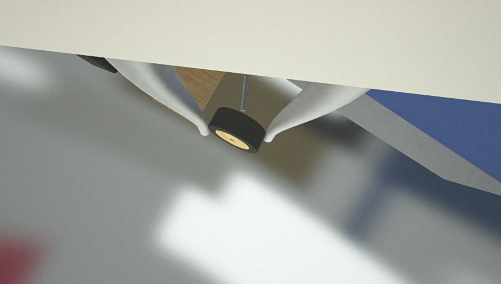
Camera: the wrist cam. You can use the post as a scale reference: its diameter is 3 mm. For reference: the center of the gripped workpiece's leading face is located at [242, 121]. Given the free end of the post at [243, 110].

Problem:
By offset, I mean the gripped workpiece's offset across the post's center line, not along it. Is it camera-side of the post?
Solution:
Yes.

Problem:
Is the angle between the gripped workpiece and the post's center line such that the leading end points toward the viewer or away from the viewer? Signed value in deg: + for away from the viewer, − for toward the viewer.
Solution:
3

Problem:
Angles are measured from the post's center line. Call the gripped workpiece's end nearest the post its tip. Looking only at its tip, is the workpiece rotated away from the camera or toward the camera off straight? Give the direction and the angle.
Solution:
Away from the camera, 3°

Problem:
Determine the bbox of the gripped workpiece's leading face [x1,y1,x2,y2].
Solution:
[217, 106, 266, 135]

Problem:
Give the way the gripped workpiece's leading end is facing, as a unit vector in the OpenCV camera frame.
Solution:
[0.44, -0.87, 0.22]

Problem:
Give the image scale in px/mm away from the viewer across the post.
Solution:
0.5

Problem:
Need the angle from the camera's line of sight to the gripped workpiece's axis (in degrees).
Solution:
74°

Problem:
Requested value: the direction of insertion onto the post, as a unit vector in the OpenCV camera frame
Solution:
[0.09, -0.98, 0.16]

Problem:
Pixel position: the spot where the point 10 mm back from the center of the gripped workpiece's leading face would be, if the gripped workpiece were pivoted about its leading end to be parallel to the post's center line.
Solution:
[240, 138]

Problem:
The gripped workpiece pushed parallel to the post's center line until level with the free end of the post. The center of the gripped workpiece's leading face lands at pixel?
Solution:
[243, 109]

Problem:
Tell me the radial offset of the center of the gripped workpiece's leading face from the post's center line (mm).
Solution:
3.2 mm
